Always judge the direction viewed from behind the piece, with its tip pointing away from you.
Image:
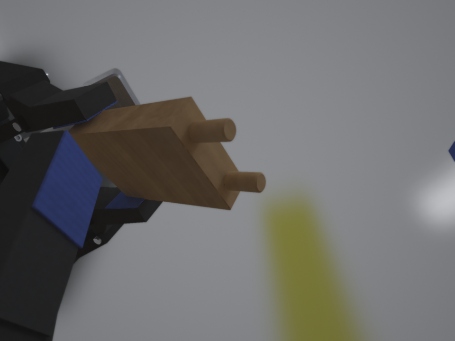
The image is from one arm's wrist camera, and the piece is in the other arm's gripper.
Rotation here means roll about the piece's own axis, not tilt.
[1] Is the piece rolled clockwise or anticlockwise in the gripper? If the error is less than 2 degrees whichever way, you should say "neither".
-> Clockwise
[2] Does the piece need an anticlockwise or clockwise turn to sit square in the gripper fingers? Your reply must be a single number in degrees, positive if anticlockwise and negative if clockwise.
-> 14
